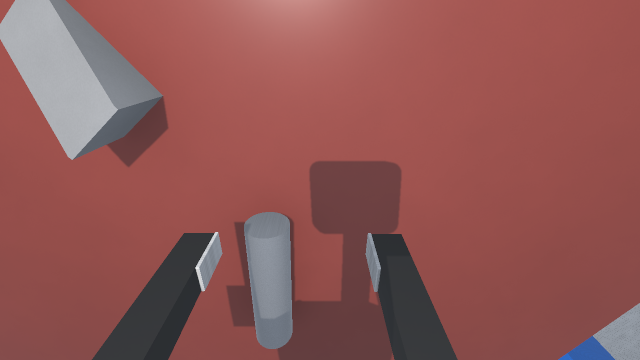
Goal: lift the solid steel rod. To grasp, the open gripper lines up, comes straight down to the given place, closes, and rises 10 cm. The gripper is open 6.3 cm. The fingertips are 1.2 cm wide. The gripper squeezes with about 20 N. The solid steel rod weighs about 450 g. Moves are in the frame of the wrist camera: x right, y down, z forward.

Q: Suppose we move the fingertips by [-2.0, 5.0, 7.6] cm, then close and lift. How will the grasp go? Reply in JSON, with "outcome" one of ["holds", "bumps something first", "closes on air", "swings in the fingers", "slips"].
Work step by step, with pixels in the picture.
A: Open fingertips: [231, 287] and [319, 288]
Their height above the table: 0.9 cm
Way in: clear.
The fingers overlap it by 1.8 cm from their tips.
Width at the pads: 2.6 cm
Once gripped, the pads press on it head-on.
Weight: about 450 g
Center of mass: [271, 284], 0.9 cm horizontally from the middle of where it's gripped
The pads can hold that.
Answer: {"outcome": "holds"}

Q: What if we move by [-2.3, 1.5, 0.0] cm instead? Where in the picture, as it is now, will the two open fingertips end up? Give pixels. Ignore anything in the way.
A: [167, 277] and [314, 277]

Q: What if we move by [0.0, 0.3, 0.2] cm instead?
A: [222, 248] and [365, 249]

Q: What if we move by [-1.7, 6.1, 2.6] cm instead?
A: [205, 346] and [325, 346]

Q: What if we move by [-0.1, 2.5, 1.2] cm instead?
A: [227, 289] and [359, 290]

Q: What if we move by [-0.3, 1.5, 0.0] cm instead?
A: [213, 278] and [359, 279]

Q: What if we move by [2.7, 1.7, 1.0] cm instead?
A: [285, 274] and [419, 275]

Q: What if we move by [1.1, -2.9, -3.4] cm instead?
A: [215, 173] and [420, 175]
